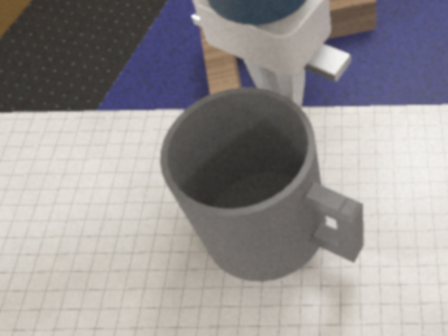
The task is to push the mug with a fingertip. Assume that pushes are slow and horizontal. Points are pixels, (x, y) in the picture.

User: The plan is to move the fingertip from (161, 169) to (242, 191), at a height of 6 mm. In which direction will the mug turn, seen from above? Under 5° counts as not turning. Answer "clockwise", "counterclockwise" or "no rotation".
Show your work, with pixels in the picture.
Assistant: In the picture, it goes mostly right.
The center of mass is at (264, 199). Projected to the push's height, it's at (272, 222).
The push's line passes above the center of mass.
Pushing right, above the center of mass, turns it clockwise.
Answer: clockwise
